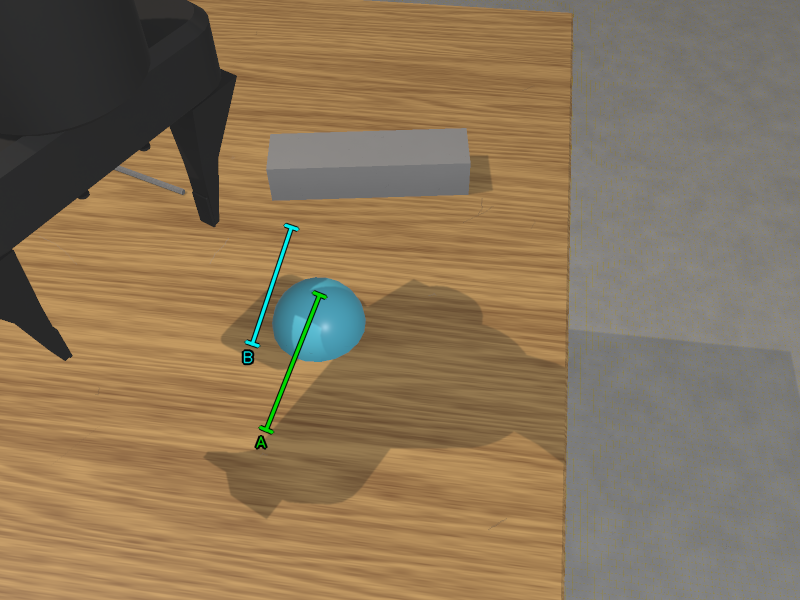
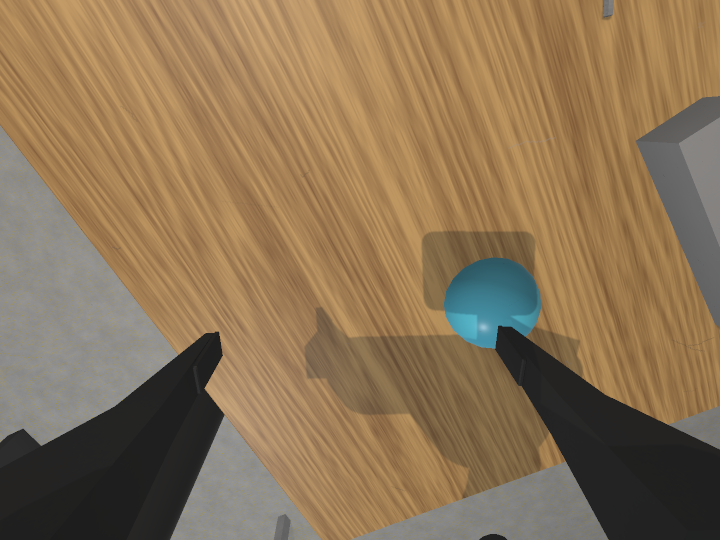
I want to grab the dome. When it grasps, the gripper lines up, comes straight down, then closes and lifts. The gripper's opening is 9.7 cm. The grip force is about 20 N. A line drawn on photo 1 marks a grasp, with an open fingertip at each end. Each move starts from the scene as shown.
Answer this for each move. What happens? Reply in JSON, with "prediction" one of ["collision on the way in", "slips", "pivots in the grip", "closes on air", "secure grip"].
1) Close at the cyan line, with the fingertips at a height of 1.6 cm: {"prediction": "closes on air"}
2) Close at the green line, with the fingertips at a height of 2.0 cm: {"prediction": "collision on the way in"}
